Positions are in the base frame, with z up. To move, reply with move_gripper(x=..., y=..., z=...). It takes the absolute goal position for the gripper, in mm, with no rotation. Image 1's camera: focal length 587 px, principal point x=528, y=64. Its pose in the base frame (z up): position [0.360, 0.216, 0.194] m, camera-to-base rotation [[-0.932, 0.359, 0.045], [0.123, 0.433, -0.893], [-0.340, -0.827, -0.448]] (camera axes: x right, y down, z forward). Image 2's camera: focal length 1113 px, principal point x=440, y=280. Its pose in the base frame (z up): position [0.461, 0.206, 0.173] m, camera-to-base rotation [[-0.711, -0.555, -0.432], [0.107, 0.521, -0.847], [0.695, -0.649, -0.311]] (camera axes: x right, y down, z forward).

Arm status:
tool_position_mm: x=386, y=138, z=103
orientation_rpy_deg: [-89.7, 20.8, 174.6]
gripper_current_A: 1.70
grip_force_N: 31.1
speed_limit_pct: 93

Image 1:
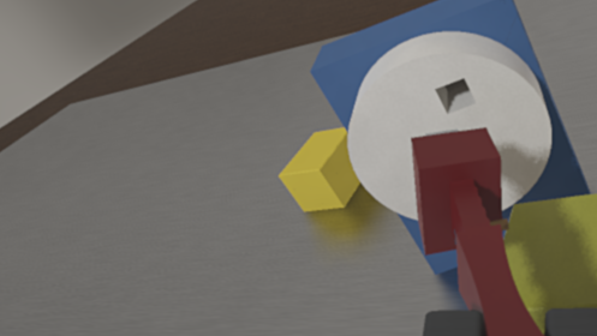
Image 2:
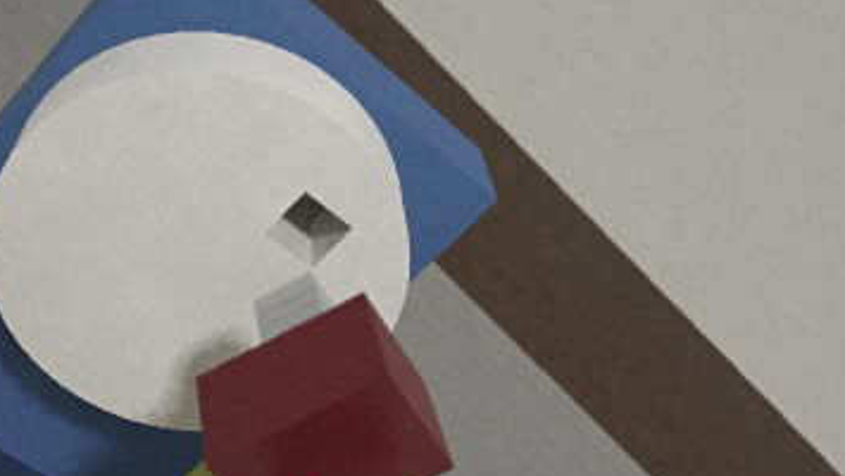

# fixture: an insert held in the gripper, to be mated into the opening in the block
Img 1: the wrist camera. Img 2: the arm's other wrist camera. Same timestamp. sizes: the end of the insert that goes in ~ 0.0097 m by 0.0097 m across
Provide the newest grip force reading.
31.1 N
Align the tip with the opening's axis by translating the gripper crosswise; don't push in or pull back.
move_gripper(x=382, y=138, z=101)
